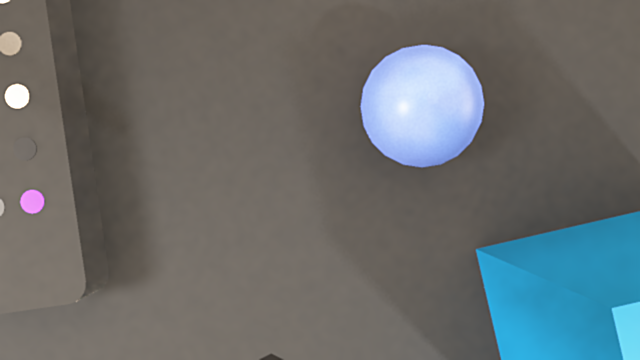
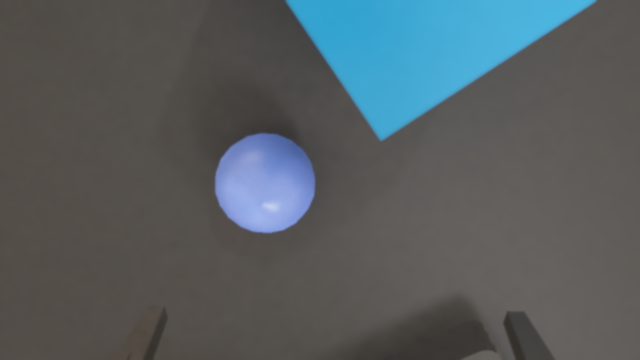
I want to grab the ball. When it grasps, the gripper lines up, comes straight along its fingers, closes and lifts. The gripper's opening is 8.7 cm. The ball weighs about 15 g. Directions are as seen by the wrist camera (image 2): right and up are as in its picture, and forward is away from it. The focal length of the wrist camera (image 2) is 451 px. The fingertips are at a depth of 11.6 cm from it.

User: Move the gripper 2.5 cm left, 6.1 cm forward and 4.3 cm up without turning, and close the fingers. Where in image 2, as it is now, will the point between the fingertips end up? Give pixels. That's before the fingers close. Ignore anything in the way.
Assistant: [264, 158]

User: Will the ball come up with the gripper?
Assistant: Yes

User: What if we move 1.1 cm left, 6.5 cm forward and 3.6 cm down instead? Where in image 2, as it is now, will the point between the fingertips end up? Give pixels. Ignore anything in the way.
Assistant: [301, 355]

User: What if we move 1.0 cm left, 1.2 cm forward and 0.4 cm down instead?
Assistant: [295, 314]

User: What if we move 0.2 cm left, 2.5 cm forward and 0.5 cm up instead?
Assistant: [325, 273]

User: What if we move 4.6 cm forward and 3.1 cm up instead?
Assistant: [329, 190]
